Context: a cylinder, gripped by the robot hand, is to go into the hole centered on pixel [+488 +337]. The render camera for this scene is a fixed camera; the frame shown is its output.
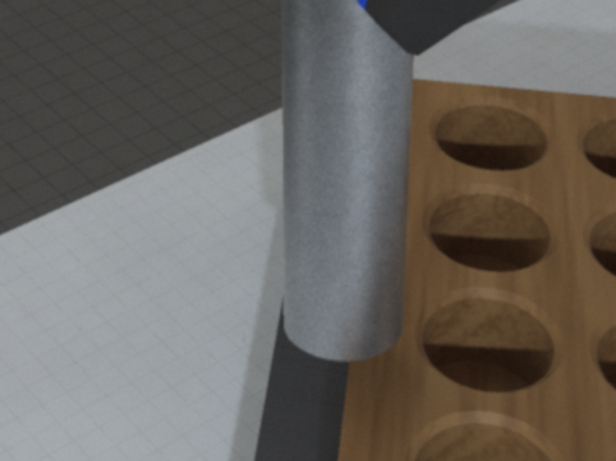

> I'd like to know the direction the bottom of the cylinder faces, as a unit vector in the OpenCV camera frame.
[0.02, 0.88, 0.47]
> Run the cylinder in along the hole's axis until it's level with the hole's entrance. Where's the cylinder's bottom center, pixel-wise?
[341, 359]
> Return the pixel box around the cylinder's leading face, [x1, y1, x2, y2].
[291, 300, 394, 361]
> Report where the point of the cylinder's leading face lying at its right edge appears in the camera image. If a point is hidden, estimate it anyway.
[394, 334]
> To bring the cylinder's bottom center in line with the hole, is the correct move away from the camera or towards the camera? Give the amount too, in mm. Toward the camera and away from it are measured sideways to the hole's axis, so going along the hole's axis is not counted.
away, 14 mm
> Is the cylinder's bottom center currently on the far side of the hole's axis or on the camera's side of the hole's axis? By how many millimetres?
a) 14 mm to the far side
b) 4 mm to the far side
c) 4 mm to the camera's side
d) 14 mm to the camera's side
d
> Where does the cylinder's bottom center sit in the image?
[343, 330]
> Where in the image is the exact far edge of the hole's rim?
[491, 293]
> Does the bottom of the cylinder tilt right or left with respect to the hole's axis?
right
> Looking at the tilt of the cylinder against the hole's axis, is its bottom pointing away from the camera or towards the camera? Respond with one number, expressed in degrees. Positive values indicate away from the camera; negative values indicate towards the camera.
-8
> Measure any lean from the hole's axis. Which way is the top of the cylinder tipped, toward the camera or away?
away
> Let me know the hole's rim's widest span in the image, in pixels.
134 px
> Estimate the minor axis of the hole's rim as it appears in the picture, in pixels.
92 px
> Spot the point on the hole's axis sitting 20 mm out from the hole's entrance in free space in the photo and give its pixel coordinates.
[498, 277]
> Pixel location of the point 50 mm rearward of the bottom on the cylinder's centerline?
[346, 146]
